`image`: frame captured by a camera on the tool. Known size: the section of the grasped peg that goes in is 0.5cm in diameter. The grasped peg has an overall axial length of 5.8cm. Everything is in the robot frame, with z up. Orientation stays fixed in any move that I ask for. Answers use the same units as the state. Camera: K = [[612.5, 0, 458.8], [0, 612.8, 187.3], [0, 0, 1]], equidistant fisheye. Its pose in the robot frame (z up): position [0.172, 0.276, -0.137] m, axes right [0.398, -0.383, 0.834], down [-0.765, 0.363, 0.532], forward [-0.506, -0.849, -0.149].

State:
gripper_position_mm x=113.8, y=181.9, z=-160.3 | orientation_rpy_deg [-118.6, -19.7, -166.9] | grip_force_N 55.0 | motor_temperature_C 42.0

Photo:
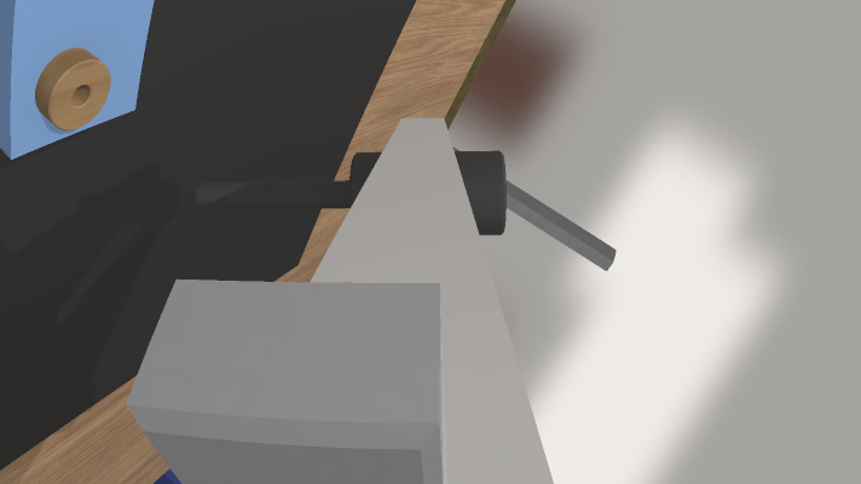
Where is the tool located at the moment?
x=113.8, y=181.9, z=-160.3
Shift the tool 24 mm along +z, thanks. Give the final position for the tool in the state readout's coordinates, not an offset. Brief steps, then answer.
Now at x=113.8, y=181.9, z=-160.3
Move by x=0.0, y=0.0, z=24.0
x: 113.8 + 0.0 = 113.8
y: 181.9 + 0.0 = 181.9
z: -160.3 + 24.0 = -136.3
Answer: x=113.8, y=181.9, z=-136.3
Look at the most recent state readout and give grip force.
55.0 N
